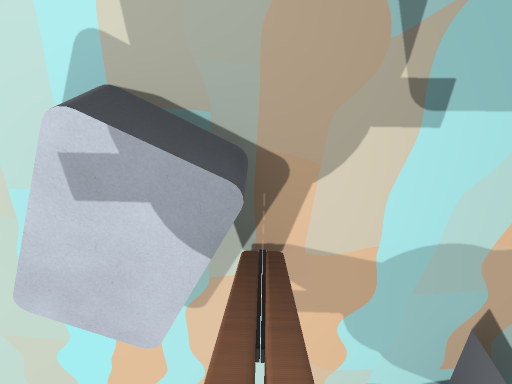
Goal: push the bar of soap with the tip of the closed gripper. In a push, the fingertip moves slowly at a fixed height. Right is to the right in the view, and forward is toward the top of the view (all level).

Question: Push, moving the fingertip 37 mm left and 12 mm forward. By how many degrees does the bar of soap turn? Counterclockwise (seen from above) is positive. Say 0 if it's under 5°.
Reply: 0

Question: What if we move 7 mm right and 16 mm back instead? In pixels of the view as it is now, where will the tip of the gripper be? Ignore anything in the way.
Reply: (278, 286)

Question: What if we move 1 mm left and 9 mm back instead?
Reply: (260, 274)

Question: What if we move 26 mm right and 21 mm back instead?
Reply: (324, 296)

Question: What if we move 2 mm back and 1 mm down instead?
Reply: (262, 259)
